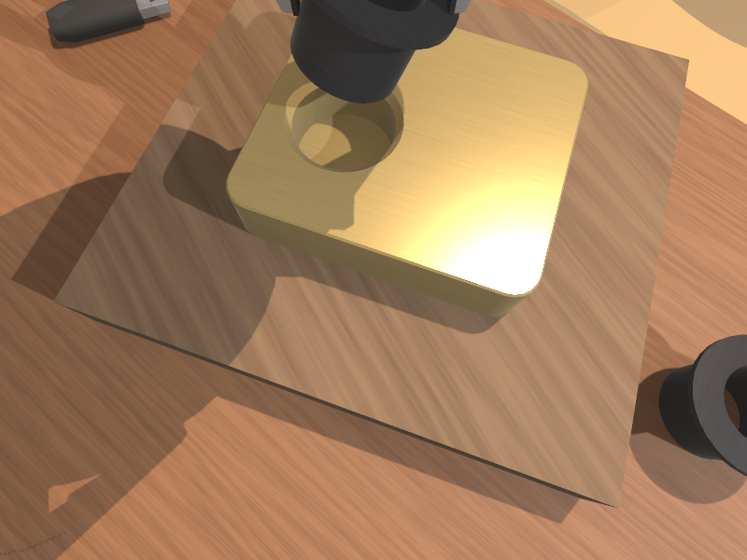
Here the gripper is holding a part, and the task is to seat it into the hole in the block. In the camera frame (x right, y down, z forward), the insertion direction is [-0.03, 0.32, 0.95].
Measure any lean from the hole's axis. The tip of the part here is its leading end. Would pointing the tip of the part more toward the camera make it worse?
Yes

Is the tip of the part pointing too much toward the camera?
Yes

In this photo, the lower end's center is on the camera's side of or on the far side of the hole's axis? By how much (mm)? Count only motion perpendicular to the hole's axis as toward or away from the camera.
Far side, 9 mm

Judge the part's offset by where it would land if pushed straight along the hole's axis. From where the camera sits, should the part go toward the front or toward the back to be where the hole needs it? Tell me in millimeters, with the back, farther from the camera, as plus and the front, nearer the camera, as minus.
-9 mm

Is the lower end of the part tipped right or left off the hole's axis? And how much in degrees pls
Left, 20°
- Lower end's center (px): [345, 58]
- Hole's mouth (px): [344, 120]
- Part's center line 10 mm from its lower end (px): [359, 26]
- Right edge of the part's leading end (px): [396, 73]
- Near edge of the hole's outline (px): [345, 165]
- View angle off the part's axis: 53°
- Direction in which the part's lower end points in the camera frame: [-0.37, 0.40, 0.84]

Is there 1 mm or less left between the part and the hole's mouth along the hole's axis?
No
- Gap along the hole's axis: 13 mm
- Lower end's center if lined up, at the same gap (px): [342, 86]
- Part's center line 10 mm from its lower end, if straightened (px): [344, 26]
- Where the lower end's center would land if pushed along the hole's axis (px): [346, 94]
